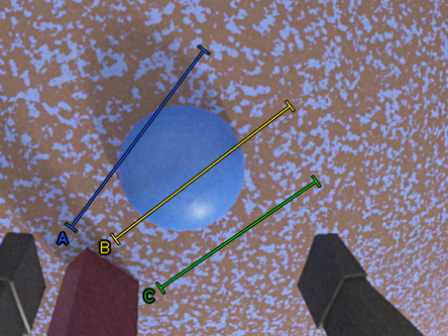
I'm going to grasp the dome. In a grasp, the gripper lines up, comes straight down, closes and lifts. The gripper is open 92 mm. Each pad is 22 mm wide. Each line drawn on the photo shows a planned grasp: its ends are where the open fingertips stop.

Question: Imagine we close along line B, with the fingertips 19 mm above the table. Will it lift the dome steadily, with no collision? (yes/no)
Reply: no
